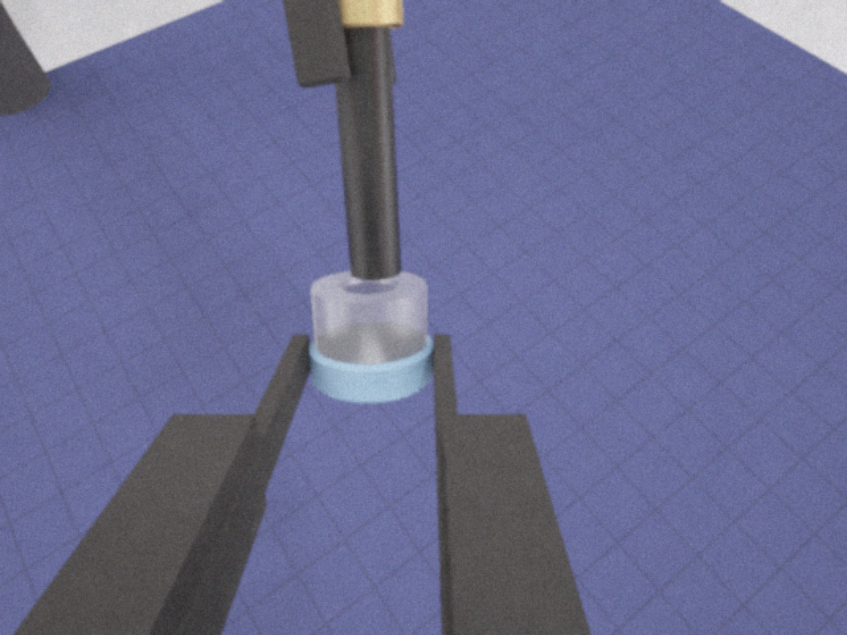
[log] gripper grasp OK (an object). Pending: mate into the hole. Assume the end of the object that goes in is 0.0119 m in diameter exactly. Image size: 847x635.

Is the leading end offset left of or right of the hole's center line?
Right

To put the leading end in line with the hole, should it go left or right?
Left

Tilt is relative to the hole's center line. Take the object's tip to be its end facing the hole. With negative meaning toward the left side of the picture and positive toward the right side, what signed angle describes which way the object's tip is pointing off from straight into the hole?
+1.6°

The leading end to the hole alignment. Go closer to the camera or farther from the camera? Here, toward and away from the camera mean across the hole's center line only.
Farther

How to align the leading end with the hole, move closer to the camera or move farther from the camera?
Farther

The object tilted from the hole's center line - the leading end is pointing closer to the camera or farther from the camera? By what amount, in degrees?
Farther, 3.0°

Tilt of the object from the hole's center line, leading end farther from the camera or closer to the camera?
Farther

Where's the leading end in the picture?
(376, 271)

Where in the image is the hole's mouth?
(369, 284)

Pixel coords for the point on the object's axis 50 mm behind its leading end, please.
(360, 32)

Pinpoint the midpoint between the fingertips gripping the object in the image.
(351, 85)

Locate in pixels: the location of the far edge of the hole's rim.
(369, 277)

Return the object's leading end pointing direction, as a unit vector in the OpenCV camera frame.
[0.03, 0.92, 0.39]

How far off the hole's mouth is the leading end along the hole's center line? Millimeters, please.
3.8 mm

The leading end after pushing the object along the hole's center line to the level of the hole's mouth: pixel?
(376, 287)

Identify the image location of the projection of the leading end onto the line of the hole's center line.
(368, 269)
